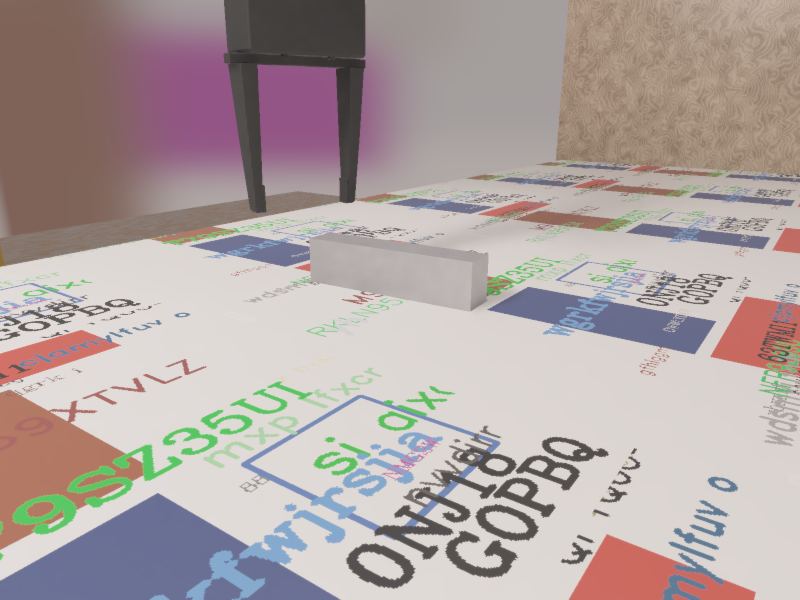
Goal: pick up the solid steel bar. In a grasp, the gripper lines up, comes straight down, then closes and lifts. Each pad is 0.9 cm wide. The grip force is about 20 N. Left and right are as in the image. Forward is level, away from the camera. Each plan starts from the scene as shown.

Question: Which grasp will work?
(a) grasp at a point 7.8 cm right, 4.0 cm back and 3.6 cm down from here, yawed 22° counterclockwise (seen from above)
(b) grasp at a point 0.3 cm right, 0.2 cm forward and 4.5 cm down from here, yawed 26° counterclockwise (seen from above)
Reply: (a)

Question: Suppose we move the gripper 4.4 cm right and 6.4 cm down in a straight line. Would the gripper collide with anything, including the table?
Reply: Yes.

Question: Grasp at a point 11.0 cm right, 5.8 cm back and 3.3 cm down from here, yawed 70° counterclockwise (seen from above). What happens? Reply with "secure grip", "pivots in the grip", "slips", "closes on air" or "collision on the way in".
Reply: slips

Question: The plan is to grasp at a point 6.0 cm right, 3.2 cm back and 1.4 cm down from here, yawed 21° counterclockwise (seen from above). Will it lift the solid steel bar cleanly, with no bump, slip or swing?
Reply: No.

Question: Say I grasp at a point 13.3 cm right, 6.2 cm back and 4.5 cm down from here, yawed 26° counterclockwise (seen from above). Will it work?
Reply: No.

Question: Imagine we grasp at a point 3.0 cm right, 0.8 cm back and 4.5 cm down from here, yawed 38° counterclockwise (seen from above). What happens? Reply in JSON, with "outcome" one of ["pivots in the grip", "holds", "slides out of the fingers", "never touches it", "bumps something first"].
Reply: {"outcome": "pivots in the grip"}

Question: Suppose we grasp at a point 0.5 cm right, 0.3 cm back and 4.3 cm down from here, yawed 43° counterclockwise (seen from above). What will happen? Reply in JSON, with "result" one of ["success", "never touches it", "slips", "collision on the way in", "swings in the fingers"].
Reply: {"result": "slips"}

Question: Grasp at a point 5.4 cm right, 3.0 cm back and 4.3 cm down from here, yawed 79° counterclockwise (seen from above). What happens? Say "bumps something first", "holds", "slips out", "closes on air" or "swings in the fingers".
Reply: bumps something first
